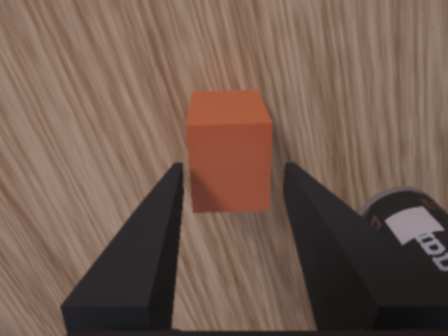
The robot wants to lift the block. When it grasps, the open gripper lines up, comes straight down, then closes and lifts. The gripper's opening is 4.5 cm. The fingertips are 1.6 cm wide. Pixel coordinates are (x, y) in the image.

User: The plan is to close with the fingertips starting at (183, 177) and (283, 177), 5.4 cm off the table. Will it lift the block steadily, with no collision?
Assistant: No.
